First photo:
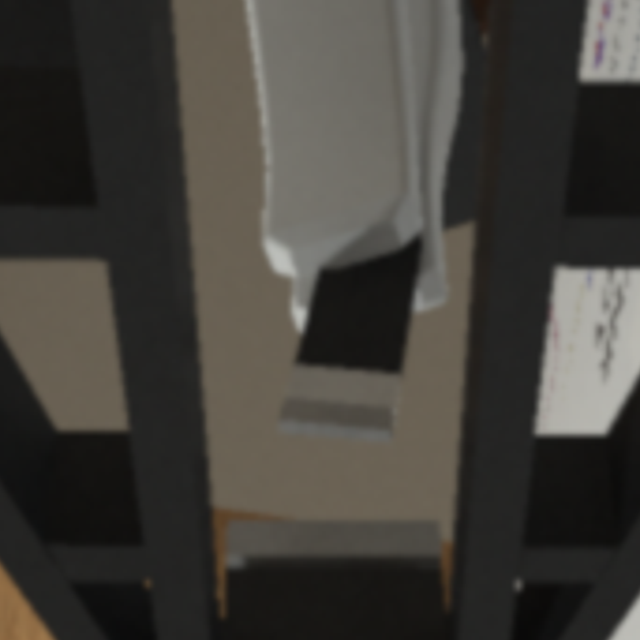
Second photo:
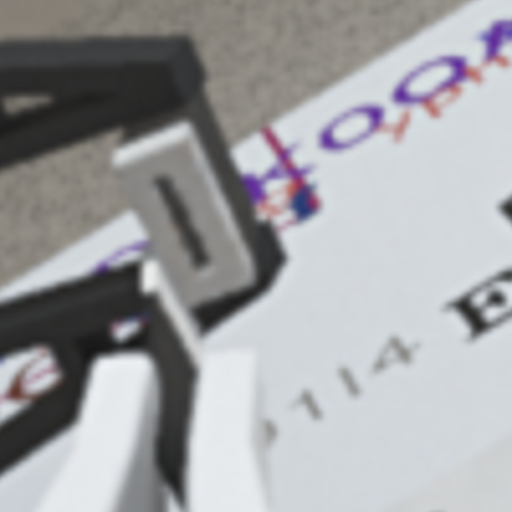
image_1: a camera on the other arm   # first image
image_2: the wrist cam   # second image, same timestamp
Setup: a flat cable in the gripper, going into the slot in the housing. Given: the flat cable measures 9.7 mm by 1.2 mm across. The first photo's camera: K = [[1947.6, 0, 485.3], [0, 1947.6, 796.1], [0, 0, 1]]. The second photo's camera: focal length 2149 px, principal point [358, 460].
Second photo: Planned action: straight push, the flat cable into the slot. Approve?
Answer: No. Swing the flat cable's rear end 6.1° left and 3.3° toward the camera, pivoting on its tip. Then slide it straight in.
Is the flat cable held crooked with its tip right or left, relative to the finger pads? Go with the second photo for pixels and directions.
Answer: left
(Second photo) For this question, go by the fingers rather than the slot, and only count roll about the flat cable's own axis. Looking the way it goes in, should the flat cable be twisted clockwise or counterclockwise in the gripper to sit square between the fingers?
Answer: It should be twisted clockwise in the gripper.
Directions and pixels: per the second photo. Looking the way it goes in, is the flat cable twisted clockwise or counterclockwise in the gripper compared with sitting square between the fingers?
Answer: It's twisted counterclockwise in the gripper.
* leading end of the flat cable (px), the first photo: [335, 431]
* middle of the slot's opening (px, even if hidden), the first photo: [334, 557]
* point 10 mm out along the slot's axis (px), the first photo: [334, 485]
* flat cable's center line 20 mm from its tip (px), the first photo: [357, 324]
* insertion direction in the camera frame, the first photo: [0.06, 0.69, -0.72]
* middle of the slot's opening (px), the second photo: [183, 225]
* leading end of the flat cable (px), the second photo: [171, 288]
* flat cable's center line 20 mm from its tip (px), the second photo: [178, 389]
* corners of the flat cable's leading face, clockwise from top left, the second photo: [141, 246], [153, 241], [200, 329], [188, 335]
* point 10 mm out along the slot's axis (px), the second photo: [176, 258]
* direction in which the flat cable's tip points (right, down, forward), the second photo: [-0.11, -0.48, 0.87]
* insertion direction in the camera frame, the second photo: [-0.01, -0.41, 0.91]
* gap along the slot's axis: 17.9 mm
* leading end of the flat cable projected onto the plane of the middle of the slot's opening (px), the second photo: [183, 226]
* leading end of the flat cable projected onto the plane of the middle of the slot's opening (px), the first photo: [335, 557]
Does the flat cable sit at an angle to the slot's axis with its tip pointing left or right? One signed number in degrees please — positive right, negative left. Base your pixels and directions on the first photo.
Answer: -6.2
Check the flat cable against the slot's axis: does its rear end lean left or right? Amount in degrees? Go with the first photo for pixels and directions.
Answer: 6.2° right
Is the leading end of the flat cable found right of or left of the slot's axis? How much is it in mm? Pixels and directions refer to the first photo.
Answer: 0.1 mm right
